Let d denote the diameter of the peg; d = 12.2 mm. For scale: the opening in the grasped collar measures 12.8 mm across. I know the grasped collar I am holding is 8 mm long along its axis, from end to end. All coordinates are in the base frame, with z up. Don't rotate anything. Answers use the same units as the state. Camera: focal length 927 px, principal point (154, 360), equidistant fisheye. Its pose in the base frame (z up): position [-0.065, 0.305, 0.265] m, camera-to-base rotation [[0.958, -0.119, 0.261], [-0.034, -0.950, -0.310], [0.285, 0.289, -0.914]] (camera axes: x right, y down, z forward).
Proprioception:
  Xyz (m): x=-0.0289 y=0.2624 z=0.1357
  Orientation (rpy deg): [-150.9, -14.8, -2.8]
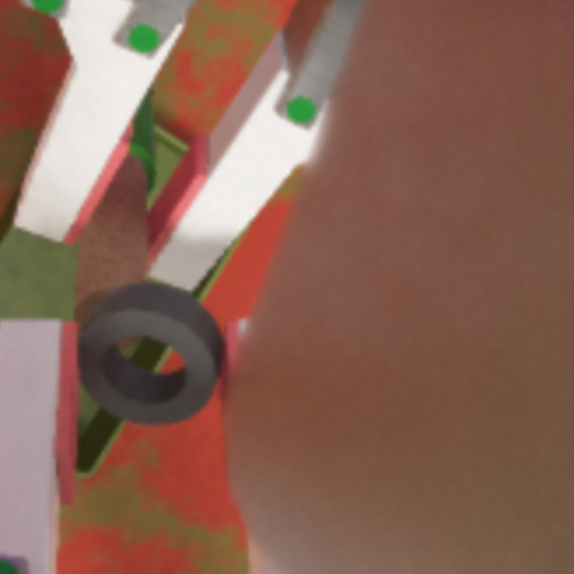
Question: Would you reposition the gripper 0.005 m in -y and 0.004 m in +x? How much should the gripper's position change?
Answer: x=0.0040 y=-0.0050 z=0.0000
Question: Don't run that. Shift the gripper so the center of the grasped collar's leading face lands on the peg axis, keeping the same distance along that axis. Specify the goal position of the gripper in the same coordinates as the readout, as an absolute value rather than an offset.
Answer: x=-0.0353 y=0.2627 z=0.1340
